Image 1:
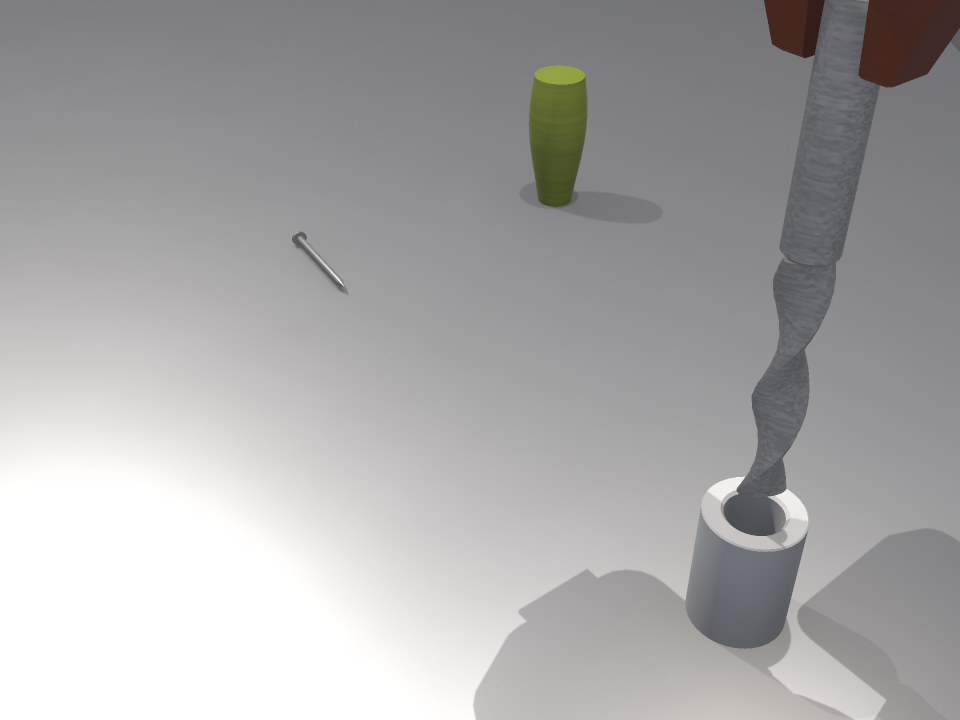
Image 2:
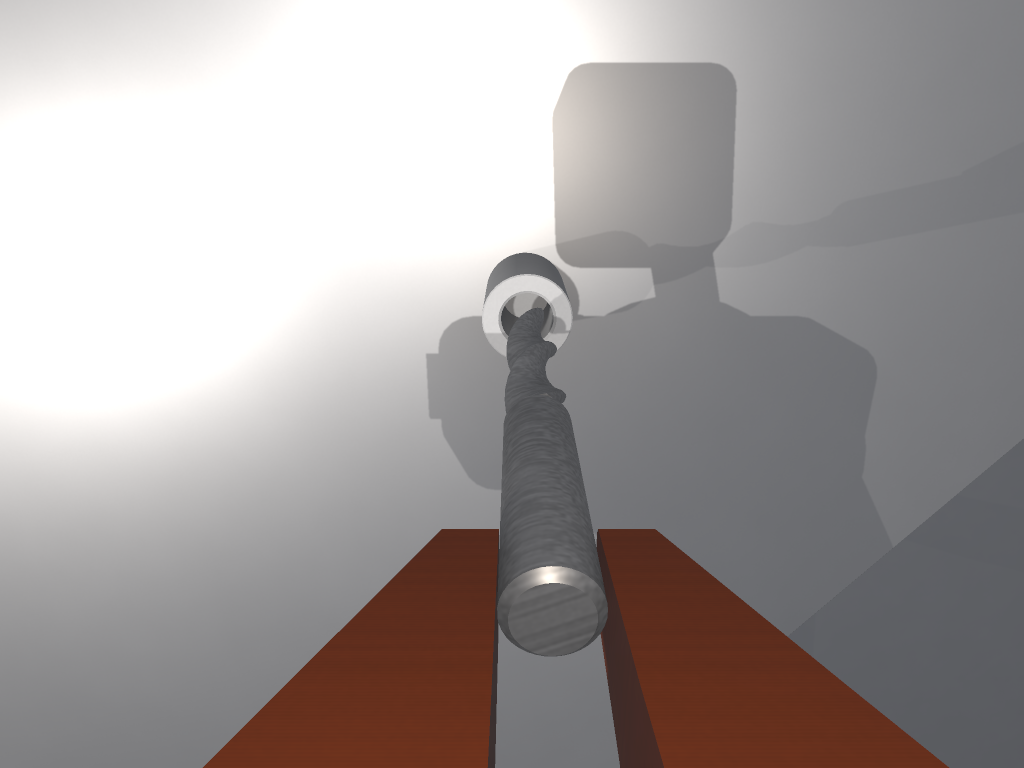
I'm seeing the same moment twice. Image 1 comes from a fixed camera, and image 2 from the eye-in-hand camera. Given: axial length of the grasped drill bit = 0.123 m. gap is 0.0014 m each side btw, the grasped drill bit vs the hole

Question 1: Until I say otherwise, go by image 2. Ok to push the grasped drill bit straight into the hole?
Yes. It's lined up and straight, so slide it straight in.
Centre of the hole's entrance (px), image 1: [755, 511]
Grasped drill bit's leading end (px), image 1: [761, 489]
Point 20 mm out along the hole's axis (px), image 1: [767, 452]
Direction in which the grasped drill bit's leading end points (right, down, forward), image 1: [0.00, 0.81, 0.59]
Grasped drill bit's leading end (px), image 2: [529, 327]
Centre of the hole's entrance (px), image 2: [527, 319]
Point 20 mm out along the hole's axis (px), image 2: [528, 339]
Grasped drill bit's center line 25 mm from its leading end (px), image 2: [531, 354]
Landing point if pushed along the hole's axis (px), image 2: [529, 319]
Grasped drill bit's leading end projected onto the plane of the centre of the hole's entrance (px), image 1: [756, 512]
